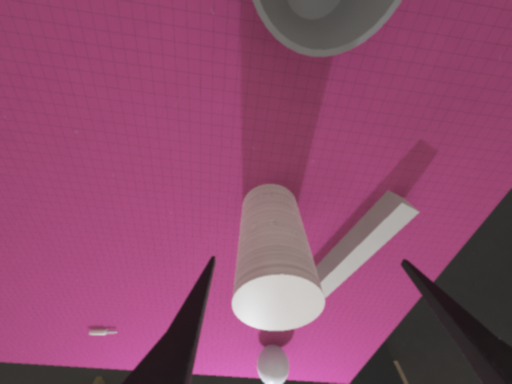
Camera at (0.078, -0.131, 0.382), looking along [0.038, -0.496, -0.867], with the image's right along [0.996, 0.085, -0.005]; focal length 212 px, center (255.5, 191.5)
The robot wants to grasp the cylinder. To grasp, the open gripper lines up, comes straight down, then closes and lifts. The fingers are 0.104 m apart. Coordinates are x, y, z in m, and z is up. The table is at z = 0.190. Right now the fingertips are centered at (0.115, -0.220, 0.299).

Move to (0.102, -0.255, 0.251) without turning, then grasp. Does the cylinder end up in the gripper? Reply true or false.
true

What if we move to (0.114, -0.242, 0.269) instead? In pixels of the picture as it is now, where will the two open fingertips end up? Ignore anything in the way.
(220, 248) and (362, 250)

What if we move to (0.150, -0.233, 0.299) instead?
(275, 277) and (449, 280)

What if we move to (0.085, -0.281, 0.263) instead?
(187, 275) and (311, 277)

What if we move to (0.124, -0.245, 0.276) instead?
(233, 260) and (379, 262)
